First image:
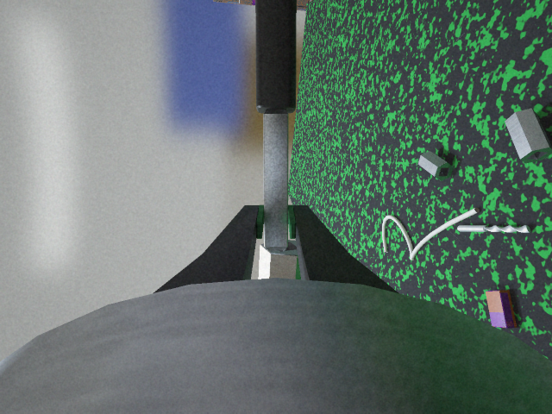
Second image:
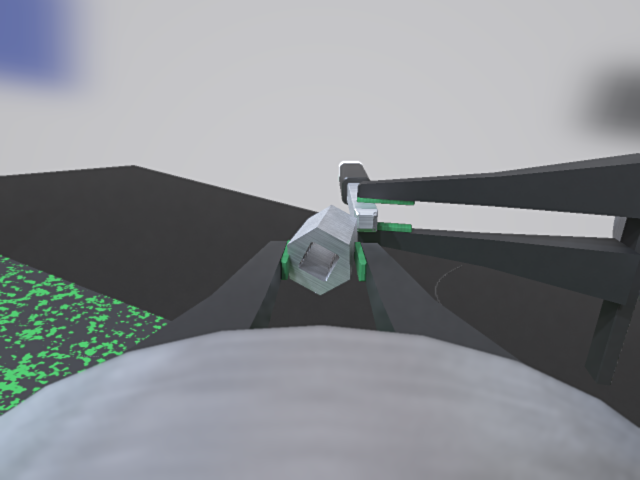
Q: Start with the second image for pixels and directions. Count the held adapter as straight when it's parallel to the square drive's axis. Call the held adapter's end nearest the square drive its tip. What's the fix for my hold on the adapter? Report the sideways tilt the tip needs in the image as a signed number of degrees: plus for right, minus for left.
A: -7°
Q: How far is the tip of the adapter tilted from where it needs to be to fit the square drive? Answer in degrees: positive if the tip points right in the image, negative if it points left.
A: +7°
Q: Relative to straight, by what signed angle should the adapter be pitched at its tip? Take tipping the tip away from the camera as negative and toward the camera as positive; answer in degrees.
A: +5°
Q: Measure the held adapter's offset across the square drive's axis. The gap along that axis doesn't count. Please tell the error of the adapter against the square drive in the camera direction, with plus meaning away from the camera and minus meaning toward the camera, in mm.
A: +1.2 mm
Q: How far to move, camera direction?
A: 1.2 mm toward the camera.
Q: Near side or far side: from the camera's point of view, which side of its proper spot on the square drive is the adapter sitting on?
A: Far side
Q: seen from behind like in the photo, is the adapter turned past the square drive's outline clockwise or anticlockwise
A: clockwise
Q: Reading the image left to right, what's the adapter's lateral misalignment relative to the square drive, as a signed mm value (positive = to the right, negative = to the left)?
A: -13.4 mm
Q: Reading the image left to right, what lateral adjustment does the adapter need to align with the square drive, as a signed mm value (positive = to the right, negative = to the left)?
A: +13.4 mm
